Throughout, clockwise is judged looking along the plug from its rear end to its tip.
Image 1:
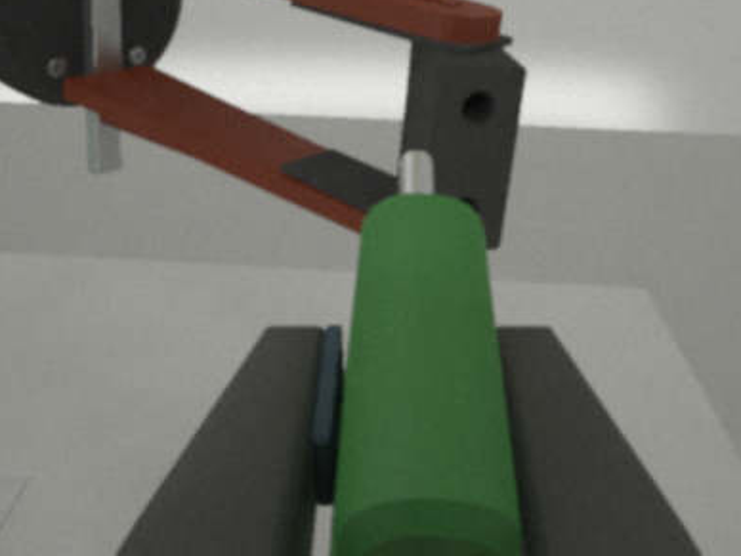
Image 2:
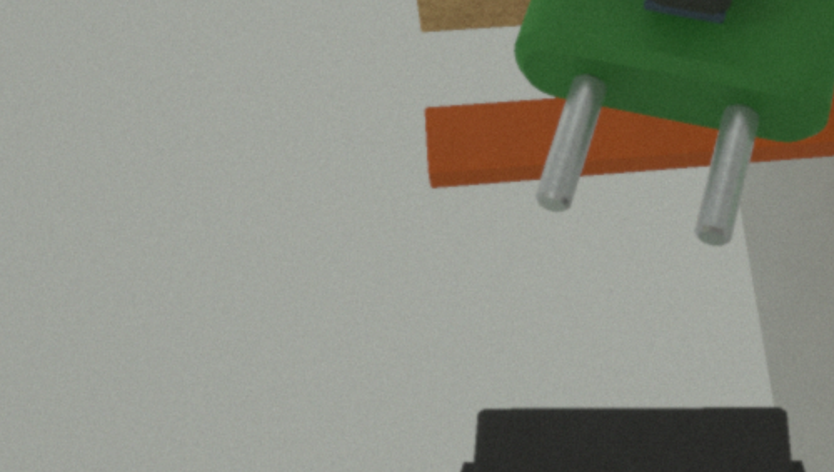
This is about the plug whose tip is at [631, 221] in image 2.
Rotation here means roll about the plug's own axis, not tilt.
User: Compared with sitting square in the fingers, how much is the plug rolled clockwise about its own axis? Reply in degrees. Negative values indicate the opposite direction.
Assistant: 7

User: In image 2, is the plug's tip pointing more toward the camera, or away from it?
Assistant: toward

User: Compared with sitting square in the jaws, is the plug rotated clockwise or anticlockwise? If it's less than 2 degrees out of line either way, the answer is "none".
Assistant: clockwise

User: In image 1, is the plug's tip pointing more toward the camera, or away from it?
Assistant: away
